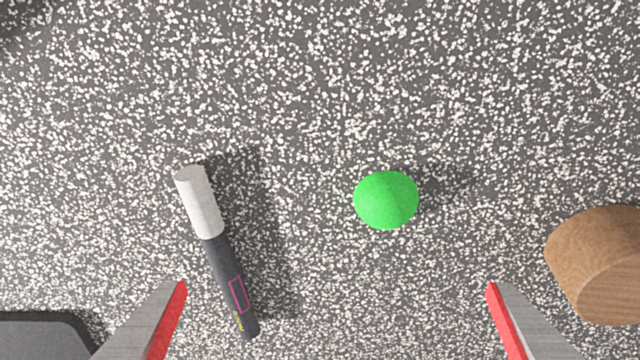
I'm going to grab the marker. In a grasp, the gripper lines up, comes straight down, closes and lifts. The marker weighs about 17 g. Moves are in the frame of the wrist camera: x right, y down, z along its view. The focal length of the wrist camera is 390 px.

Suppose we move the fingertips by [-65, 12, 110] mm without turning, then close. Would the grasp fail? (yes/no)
no

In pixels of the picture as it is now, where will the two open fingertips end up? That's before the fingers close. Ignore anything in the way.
[143, 257] and [306, 257]
